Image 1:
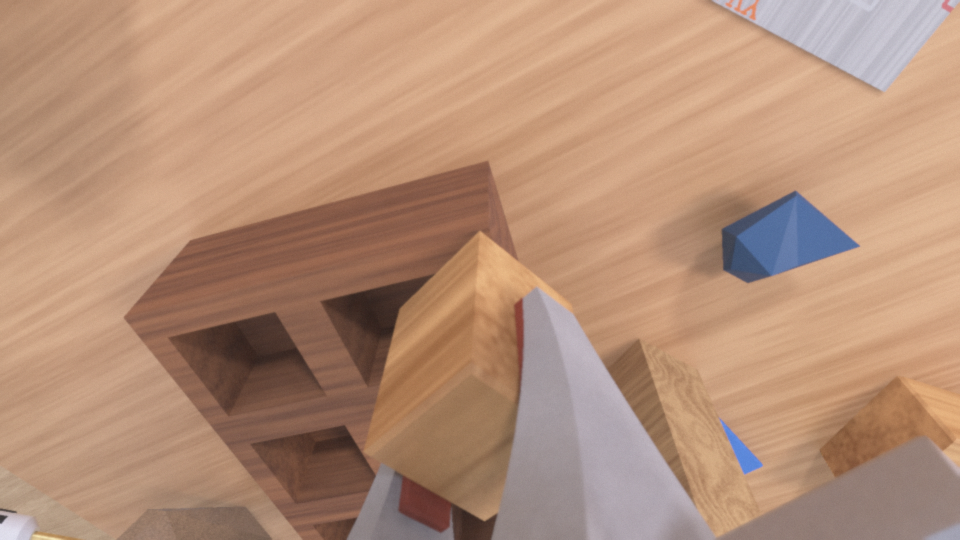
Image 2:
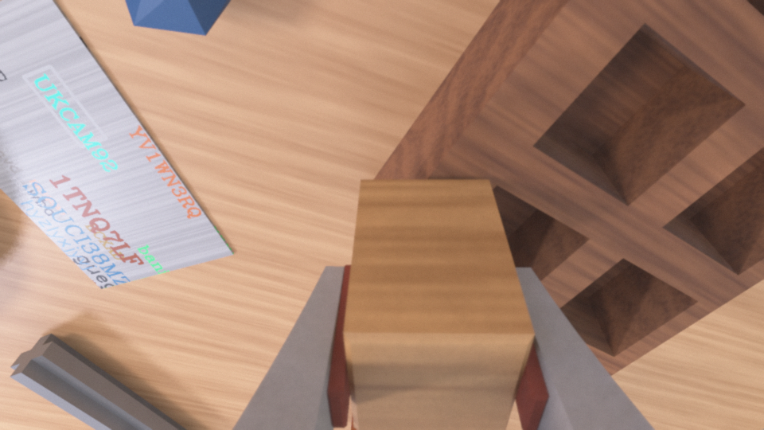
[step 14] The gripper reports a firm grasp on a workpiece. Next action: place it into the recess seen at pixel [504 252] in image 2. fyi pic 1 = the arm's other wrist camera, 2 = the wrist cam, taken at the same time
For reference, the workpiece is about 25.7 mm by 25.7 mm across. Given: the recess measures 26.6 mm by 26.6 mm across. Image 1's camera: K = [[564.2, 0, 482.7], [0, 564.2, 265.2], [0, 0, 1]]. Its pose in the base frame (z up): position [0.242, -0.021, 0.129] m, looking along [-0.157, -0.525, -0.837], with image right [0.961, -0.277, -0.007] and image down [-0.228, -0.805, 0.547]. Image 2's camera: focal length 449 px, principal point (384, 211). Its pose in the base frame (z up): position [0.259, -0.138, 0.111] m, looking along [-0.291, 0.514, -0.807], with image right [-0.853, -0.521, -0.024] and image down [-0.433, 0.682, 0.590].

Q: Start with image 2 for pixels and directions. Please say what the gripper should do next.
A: Twist the workpiece 32 deg clockwise, as seen from its back end. Move the workpiece 16.9 mm right and 12.2 mm away from the camera. Then push it straight in.
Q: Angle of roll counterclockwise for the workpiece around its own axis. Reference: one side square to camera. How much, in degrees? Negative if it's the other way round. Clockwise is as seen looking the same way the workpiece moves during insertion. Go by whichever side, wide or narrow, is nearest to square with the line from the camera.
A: -5
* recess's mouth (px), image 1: (400, 334)
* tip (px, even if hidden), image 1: (485, 303)
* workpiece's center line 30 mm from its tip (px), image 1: (480, 409)
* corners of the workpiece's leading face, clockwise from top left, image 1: (406, 306), (480, 234), (564, 301), (489, 363)
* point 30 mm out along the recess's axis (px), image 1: (378, 444)
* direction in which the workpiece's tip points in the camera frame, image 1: [0.03, -0.54, 0.84]
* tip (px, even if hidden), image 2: (422, 226)
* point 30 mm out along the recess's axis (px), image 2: (537, 365)
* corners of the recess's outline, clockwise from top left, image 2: (496, 185), (590, 238), (510, 307), (423, 265)
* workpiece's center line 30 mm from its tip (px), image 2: (430, 340)
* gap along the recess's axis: 0.5 mm
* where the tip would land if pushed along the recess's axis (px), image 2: (421, 224)
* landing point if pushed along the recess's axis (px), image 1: (485, 302)
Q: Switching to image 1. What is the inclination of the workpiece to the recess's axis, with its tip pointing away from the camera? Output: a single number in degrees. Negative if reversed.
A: +1
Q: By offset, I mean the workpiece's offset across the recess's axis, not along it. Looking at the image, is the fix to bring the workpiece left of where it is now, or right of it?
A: The fix is to bring it left.
